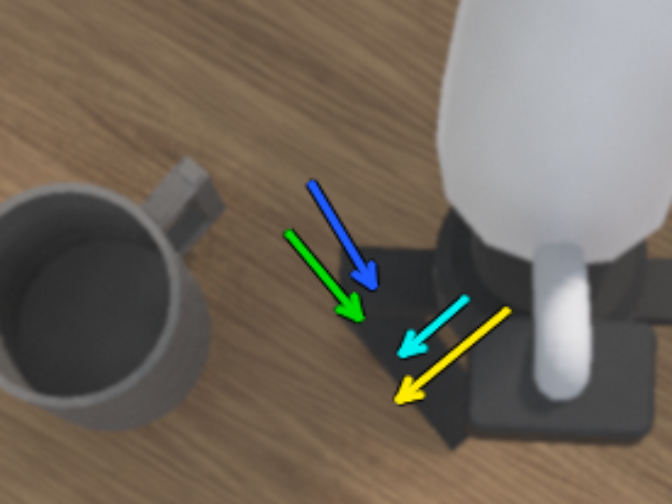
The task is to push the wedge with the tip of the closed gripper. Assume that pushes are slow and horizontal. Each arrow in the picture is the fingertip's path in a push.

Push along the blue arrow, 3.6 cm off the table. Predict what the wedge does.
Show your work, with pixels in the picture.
The push goes from (311, 184) to (373, 286).
In the picture, it goes mostly down.
The center of mass is at (401, 340). Projected to the push's height, it's at (400, 332).
The push's line passes through the center of mass.
Pushing down, through the center of mass, slides it with almost no turn.
Answer: It slides along with almost no turn.
